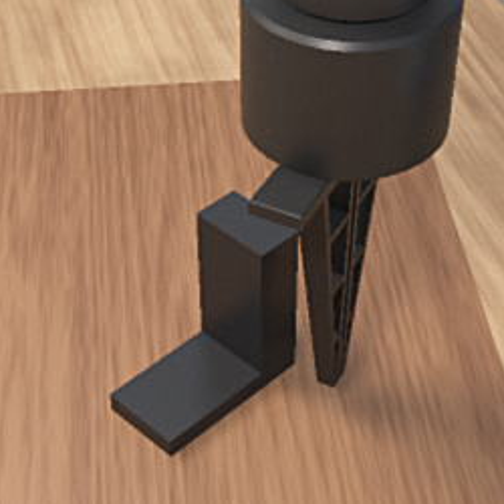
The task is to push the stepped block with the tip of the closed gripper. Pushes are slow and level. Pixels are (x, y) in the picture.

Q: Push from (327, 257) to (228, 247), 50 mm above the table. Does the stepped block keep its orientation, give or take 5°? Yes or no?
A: No
